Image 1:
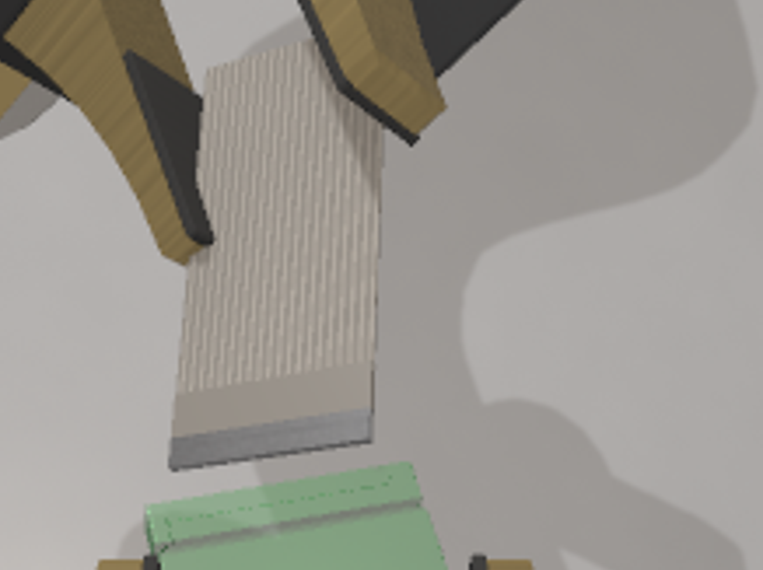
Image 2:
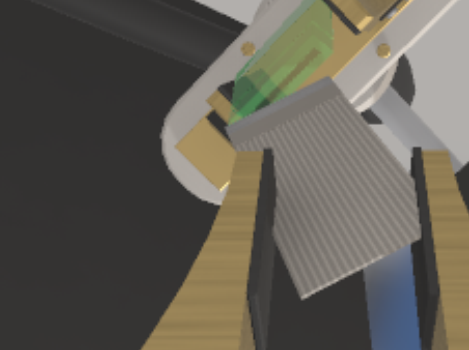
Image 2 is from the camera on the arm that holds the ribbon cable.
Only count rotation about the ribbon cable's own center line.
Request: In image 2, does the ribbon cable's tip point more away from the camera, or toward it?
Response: Away
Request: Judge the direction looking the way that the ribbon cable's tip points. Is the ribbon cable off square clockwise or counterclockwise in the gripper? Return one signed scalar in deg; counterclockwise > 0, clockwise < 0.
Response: 20
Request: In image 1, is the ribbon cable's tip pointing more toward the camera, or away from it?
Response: Toward
